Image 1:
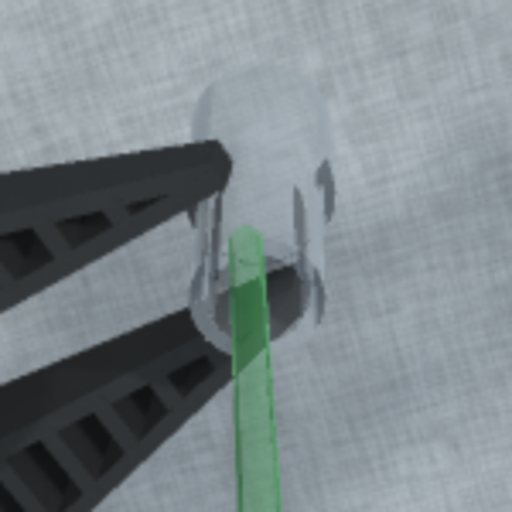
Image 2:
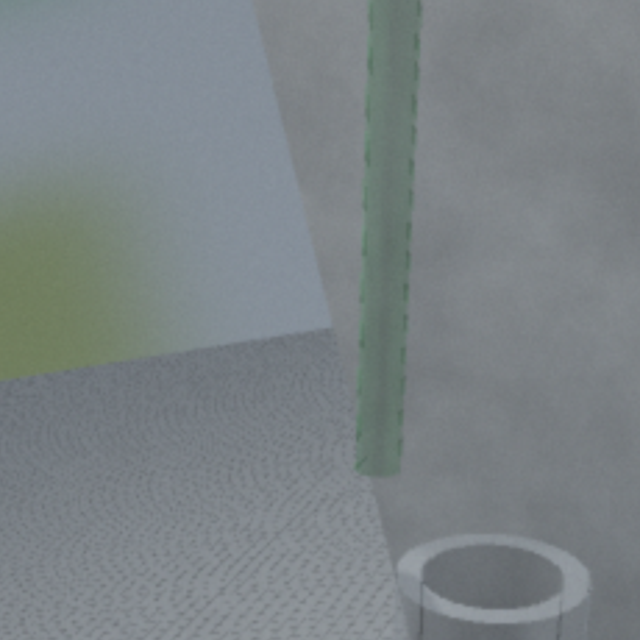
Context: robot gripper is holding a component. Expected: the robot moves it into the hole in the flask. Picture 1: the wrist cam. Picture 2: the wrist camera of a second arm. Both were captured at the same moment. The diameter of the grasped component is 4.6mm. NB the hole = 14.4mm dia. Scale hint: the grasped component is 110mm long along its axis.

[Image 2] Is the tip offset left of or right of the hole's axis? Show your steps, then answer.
Tip at (378, 469), hole at (492, 575)
Gap along the axis ≈ 8.4 mm
Pushed straight in, it lands at (377, 544)
Its miss has a component of 116.5 px left
Scale that way ≈ 9.76 px/mm
Offset = 116.5 / 9.76 = 11.9 mm
Answer: Left
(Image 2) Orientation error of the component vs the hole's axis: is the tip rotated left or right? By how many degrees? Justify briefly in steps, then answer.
Tip at (378, 469)
30 mm back along its center line: (389, 162)
If it were straight, that would be at (381, 164)
The difference has a component of 7.6 px right
At about 10.92 px/mm, that's 7.6 / 10.92 = 0.7 mm
Its rear end leans asin(0.7 / 30) = 1° that way, so its tip points left
Answer: 1 degree left
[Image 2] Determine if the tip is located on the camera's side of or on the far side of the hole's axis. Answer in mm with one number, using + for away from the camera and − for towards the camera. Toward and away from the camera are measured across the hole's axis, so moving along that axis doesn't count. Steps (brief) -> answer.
Image 2: tip at (378, 469), hole at (492, 575)
Image 1: tip at (245, 241), hole at (256, 300)
Let g be the gap along the axis, d the offset away from image 2's camera, and s the offset to the right in image 2
s ≈ -11.9 mm
In image 2 it looks 10.1 mm out along the axis: 0.89 g + 0.45 d + 0.02 s = 10.1
In image 1 it looks -1.7 mm across the axis (right is positive): 0.81 d + 0.58 s = -1.7
Solving: g = 8.4 mm, d = 6.4 mm
Answer: 6.4
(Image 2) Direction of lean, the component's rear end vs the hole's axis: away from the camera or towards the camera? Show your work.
Tip at (378, 469)
30 mm back along its center line: (389, 162)
If it were straight, that would be at (381, 164)
The difference has a component of 2.1 px away from the camera
At about 2.05 px/mm, that's 2.1 / 2.05 = 1.0 mm
Its rear end leans asin(1.0 / 30) = 2° that way, so its tip points towards the camera
Answer: Away
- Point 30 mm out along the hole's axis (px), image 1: (254, 409)
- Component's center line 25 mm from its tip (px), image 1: (250, 331)
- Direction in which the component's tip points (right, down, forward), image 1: [0.01, -0.59, 0.81]
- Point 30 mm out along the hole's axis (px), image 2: (509, 278)
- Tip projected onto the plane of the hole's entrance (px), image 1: (246, 214)
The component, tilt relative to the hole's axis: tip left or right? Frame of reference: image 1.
Left
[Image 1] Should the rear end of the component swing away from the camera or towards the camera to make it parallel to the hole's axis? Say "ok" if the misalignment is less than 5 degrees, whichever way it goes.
ok
